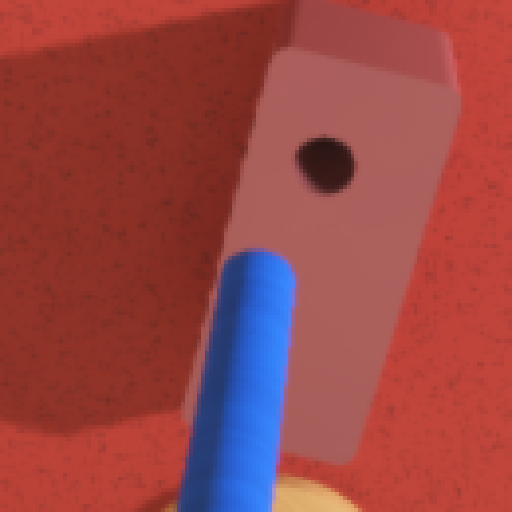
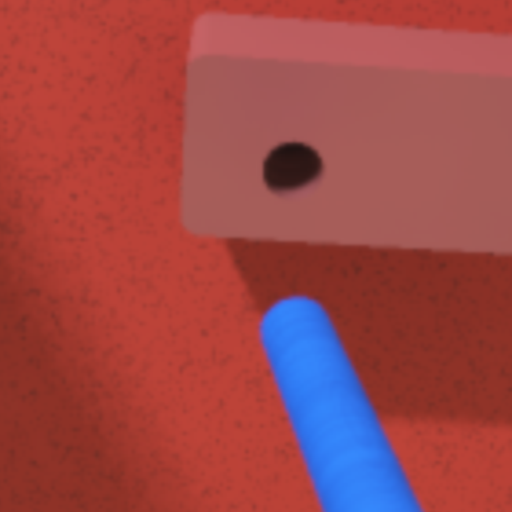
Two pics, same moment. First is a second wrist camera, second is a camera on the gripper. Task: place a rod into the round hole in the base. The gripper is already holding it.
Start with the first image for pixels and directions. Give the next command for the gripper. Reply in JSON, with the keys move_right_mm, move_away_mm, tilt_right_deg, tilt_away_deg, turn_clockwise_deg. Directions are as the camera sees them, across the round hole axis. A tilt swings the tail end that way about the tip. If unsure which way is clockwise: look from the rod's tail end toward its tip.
{"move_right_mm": 7.9, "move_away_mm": 2.1, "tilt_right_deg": 0, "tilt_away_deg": -8, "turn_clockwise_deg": 0}
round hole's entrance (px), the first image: (324, 166)
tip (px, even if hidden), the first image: (257, 277)
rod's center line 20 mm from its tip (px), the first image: (243, 378)
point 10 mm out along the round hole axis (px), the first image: (322, 191)
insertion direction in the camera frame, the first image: [0.05, -0.29, 0.96]
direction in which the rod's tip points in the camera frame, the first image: [0.06, -0.42, 0.90]
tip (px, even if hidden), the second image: (294, 328)
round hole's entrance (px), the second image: (293, 171)
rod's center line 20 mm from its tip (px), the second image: (323, 395)
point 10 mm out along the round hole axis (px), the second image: (295, 191)
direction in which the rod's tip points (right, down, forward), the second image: [-0.20, -0.44, 0.88]
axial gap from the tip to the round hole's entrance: 0.0438 m
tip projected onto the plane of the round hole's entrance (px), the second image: (283, 214)
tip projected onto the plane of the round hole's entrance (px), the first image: (279, 149)
